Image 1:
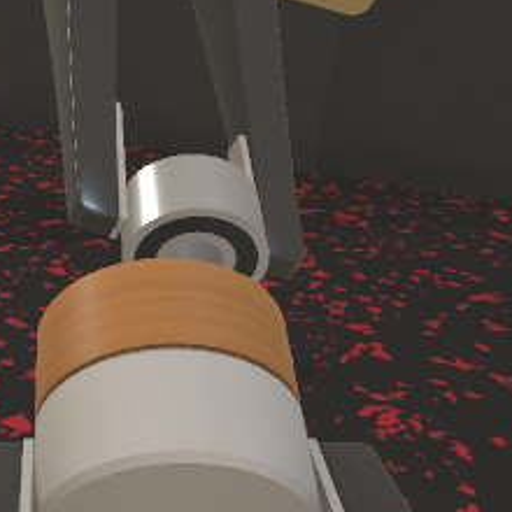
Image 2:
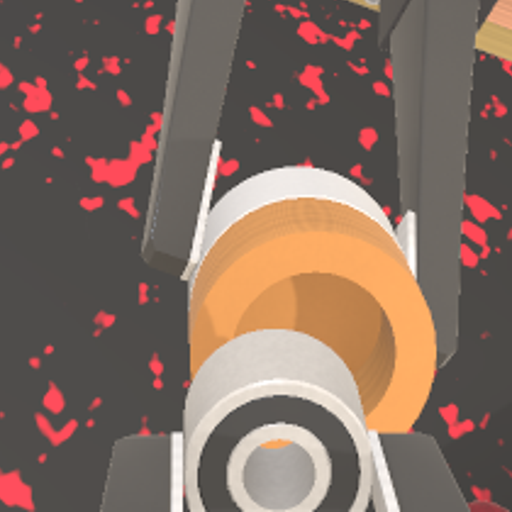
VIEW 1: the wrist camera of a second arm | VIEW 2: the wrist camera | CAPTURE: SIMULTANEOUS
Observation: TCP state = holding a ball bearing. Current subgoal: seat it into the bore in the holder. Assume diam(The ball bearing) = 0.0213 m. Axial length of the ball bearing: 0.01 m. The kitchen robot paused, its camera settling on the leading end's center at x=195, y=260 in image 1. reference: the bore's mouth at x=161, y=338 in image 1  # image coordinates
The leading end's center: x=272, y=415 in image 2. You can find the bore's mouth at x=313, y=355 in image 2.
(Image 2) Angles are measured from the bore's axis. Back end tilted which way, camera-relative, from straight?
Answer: Away from the camera.

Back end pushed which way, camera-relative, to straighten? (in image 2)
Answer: Toward the camera.

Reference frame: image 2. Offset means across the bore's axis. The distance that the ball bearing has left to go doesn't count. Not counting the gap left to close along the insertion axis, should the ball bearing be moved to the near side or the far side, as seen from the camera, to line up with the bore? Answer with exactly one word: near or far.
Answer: far

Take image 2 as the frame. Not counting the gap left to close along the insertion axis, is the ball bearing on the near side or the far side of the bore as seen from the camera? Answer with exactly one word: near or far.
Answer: near
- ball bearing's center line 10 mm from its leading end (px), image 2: x=279, y=473
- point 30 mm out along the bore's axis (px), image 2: x=348, y=511
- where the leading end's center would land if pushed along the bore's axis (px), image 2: x=264, y=354
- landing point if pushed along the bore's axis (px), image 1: x=206, y=348
